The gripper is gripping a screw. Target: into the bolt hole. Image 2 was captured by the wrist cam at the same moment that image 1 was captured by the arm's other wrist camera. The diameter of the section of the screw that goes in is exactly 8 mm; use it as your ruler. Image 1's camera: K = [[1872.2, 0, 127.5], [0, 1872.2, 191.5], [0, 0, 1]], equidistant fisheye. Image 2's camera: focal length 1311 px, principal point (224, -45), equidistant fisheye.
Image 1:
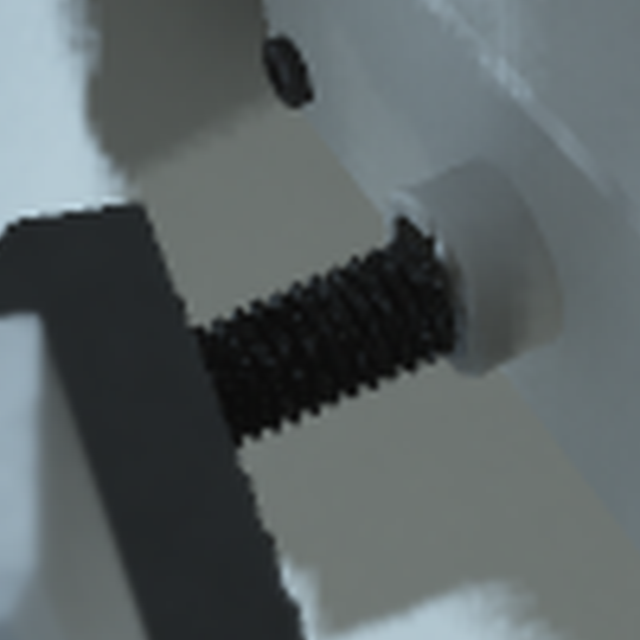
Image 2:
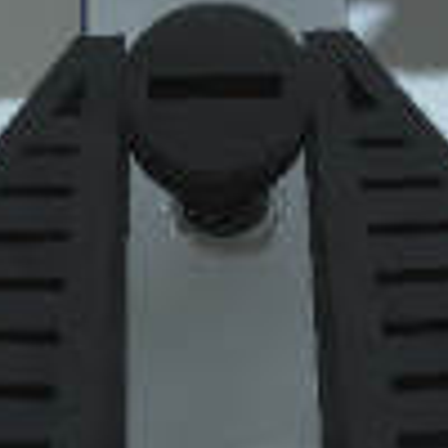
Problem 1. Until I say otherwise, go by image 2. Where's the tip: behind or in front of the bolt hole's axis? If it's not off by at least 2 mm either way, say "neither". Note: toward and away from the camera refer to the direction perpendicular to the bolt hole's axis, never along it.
neither
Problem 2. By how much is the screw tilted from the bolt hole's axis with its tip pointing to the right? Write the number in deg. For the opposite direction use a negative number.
0
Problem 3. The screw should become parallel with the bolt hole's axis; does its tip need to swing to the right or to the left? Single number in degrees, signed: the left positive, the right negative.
0
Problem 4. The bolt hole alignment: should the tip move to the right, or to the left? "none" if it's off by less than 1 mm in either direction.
none
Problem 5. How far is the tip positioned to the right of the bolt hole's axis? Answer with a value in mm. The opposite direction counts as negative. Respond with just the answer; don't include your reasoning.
-0.6
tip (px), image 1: (427, 295)
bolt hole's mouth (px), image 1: (429, 287)
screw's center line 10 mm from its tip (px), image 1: (277, 361)
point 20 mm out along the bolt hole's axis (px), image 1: (123, 422)
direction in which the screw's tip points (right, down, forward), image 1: [0.91, -0.38, 0.15]
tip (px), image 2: (217, 190)
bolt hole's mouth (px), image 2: (224, 191)
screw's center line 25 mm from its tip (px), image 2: (215, 103)
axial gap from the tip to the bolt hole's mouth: 0.1 mm
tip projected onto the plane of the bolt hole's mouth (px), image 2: (217, 191)
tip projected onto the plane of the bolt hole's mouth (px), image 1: (429, 294)
